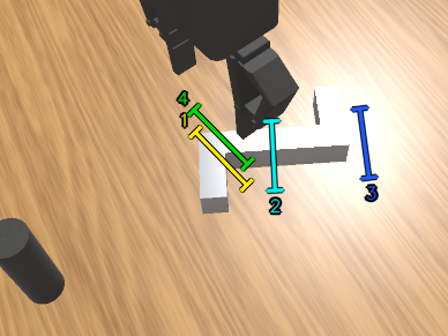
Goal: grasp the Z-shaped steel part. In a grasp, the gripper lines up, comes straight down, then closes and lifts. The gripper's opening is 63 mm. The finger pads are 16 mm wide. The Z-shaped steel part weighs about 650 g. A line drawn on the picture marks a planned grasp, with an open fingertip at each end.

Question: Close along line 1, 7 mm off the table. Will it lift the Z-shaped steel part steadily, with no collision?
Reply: Yes.
